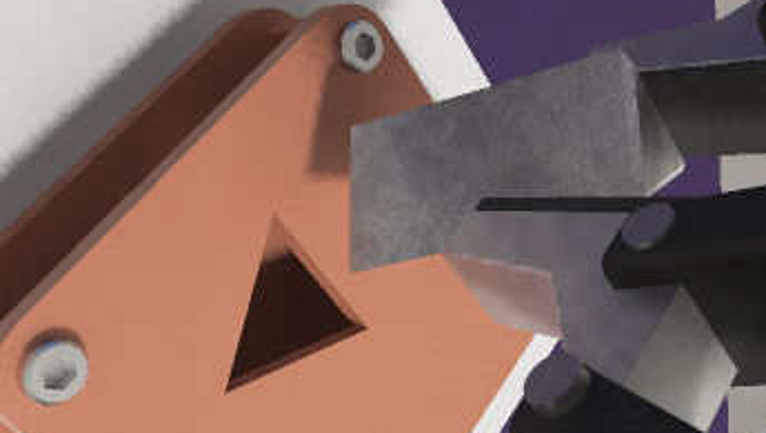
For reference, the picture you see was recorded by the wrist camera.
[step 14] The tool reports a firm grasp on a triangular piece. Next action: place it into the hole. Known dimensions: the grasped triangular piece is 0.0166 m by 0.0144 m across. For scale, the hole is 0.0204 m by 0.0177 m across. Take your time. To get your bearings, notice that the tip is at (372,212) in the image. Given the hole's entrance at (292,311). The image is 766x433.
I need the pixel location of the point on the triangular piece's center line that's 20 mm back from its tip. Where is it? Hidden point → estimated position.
(530,171)

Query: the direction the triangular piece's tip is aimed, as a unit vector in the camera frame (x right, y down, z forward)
[-0.91, 0.21, 0.36]

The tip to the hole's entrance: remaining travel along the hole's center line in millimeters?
9.6 mm

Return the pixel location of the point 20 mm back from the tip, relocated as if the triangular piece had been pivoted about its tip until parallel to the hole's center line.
(506,227)

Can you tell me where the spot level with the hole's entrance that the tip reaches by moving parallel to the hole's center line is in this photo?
(316,205)

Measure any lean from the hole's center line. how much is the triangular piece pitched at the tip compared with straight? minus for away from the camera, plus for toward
+11°

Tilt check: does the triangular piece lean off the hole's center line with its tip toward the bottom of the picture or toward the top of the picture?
down

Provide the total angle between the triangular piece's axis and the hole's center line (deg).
22 degrees
